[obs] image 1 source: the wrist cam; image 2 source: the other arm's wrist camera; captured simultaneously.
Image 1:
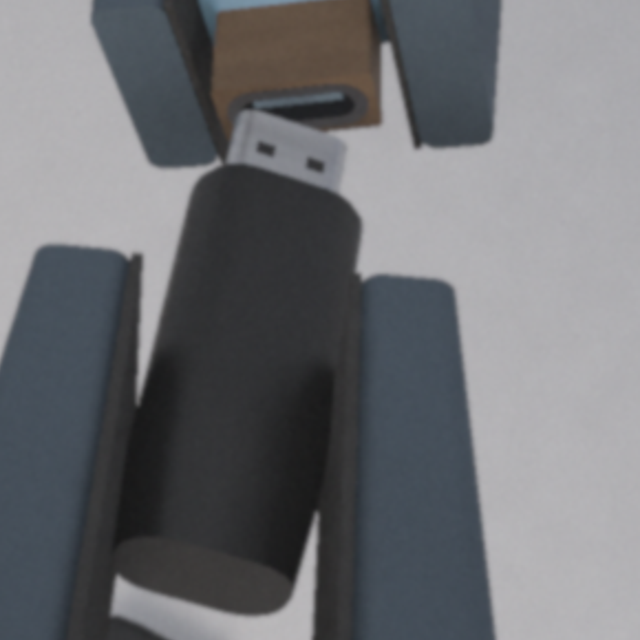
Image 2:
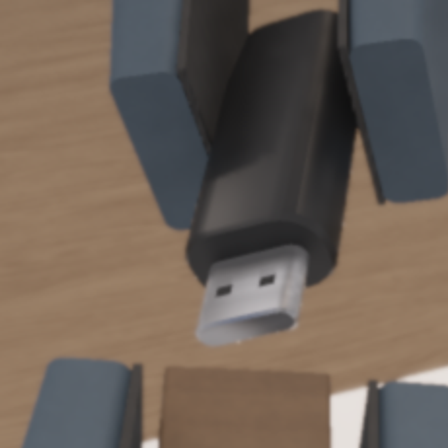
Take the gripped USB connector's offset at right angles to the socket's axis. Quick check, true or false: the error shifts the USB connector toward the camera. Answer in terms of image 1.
True
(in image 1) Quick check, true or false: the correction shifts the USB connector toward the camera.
False
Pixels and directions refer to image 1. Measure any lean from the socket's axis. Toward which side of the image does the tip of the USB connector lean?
Right
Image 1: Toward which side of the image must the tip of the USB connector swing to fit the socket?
Left
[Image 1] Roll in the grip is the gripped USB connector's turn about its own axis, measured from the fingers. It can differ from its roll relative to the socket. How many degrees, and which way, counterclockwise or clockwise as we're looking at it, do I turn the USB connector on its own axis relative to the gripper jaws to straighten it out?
13.5 degrees counterclockwise
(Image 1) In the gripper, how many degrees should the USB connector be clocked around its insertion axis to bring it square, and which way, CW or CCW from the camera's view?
13.5° CCW
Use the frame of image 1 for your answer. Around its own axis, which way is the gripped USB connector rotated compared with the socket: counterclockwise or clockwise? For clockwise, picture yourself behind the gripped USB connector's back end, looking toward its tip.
Clockwise
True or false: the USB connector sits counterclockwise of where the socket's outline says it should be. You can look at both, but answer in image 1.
False.
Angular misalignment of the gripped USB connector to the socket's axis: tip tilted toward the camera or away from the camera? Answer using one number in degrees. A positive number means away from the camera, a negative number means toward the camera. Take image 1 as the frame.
1.5
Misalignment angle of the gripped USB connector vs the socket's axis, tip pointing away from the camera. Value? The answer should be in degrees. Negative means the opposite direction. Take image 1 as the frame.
1.5
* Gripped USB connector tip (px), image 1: (292, 131)
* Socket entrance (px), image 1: (297, 108)
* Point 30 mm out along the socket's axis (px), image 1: (287, 476)
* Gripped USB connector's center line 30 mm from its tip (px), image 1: (215, 510)
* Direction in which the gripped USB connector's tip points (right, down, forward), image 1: [0.13, -0.72, 0.68]
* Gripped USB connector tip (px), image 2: (246, 329)
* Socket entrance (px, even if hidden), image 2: (246, 398)
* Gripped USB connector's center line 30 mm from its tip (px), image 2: (297, 78)
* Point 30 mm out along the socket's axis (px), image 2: (254, 142)
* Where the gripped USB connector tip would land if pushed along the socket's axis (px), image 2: (244, 372)
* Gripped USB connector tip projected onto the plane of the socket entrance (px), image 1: (293, 85)
